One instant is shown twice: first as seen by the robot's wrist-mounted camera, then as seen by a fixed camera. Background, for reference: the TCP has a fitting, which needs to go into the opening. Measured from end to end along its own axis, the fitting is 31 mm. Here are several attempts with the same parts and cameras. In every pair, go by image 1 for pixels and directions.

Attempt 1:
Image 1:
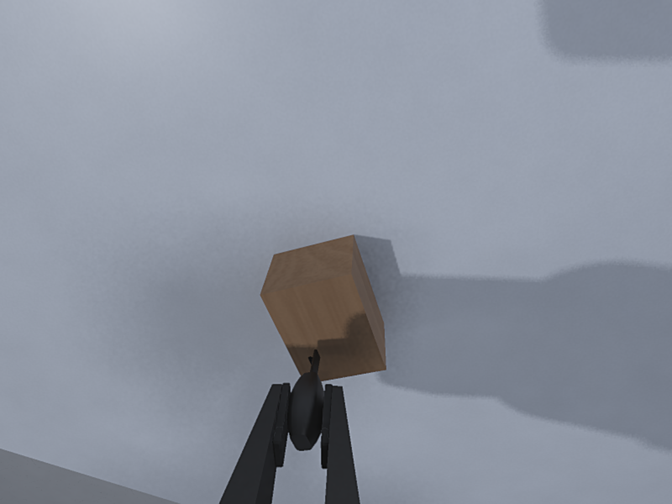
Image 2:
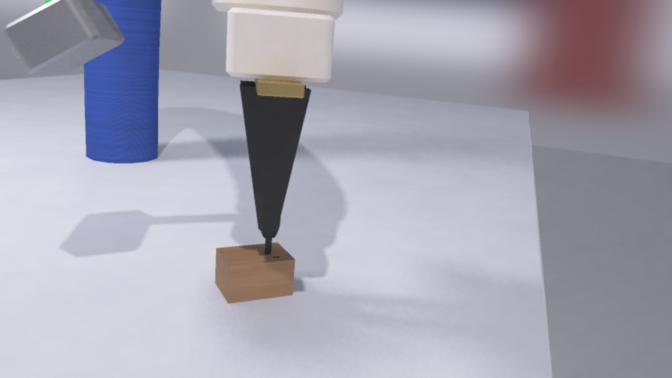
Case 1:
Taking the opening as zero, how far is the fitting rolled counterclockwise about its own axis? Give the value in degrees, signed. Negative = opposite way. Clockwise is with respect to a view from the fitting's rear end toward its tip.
0

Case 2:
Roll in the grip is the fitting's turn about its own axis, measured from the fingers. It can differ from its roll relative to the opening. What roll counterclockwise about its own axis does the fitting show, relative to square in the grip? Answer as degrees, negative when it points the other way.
+18

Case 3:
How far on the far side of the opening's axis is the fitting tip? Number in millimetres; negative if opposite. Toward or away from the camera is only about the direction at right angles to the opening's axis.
-5

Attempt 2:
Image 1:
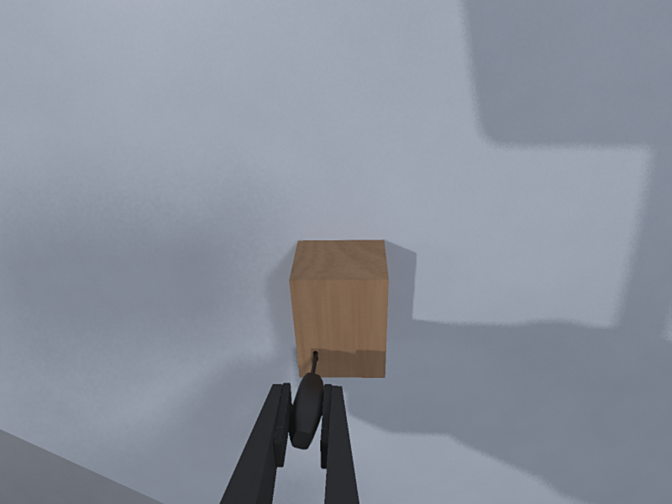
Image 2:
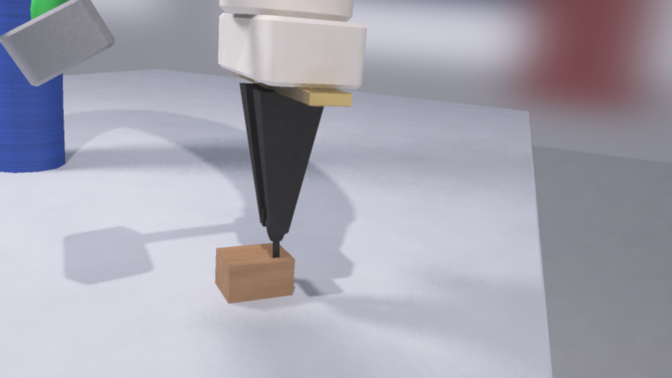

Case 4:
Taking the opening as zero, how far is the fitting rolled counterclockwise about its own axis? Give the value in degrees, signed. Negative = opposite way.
-18

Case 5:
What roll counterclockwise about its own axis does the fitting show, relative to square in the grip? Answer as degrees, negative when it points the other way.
-16

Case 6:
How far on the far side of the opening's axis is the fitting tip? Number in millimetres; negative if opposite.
0
